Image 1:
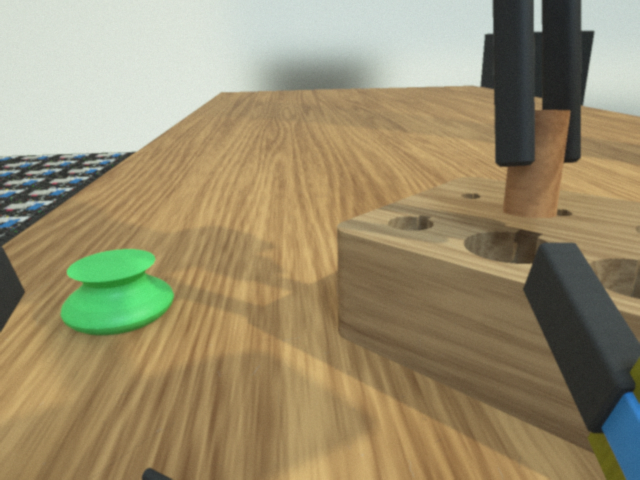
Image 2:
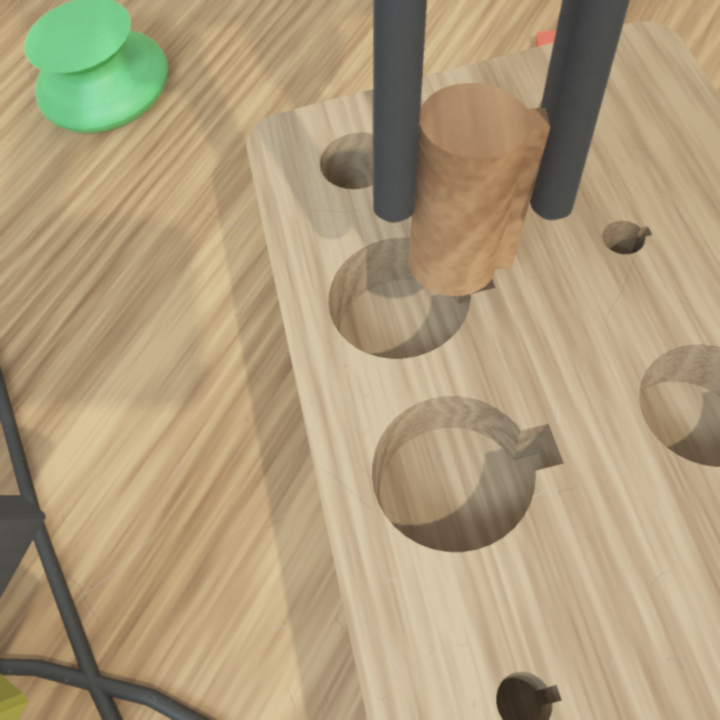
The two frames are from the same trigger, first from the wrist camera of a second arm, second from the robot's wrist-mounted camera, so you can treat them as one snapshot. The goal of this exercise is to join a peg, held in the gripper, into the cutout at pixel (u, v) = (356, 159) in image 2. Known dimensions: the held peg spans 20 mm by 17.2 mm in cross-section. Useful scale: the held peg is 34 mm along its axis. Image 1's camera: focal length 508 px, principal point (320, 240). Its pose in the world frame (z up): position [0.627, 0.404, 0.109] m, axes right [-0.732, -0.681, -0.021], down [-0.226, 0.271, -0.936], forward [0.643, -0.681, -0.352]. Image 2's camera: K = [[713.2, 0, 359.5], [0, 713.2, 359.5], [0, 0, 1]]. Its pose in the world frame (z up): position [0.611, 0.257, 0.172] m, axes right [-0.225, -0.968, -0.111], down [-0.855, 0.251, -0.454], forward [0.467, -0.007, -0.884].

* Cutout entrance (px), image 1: (410, 222)
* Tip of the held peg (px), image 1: (528, 213)
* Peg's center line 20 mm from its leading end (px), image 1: (536, 154)
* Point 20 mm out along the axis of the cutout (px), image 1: (412, 172)
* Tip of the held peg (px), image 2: (452, 260)
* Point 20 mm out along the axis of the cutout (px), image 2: (345, 92)
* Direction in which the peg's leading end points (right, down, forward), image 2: [0.01, 0.52, 0.85]
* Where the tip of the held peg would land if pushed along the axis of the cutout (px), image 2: (452, 286)
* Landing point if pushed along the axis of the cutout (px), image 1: (525, 238)
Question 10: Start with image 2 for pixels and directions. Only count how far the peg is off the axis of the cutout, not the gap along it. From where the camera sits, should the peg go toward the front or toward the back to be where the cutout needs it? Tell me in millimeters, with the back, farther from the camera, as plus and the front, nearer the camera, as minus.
+38 mm
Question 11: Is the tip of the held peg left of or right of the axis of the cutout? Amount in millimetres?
18 mm right
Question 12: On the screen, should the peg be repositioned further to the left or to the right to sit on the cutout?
It should be repositioned further to the left.
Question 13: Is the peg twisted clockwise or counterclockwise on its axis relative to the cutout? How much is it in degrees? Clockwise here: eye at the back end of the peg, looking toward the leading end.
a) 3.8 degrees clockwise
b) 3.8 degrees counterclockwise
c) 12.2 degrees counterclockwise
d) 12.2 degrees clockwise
d
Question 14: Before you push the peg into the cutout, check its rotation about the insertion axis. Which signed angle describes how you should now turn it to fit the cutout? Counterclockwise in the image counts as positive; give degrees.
+12.2°
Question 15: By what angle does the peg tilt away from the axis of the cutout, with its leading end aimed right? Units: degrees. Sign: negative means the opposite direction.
-6.0
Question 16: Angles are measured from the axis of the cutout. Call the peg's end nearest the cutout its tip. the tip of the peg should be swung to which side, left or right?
right
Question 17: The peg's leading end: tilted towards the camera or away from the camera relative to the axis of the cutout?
Towards
